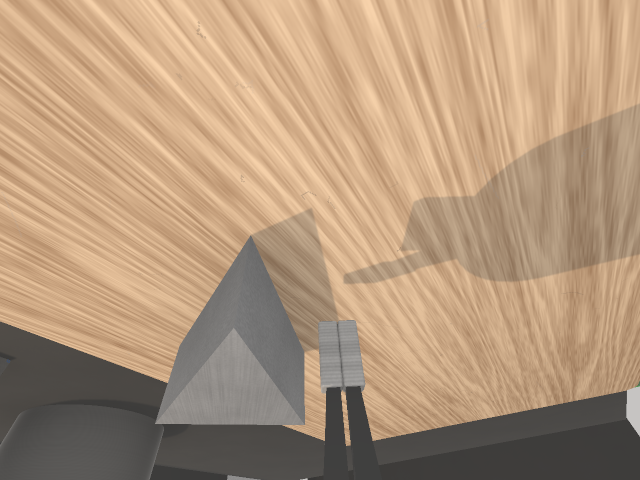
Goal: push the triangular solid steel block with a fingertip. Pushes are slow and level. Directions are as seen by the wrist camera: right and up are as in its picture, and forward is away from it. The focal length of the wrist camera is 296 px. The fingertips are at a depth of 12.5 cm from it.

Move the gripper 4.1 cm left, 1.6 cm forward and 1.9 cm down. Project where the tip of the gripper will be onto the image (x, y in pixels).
(249, 355)

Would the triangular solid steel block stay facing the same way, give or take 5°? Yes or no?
Yes
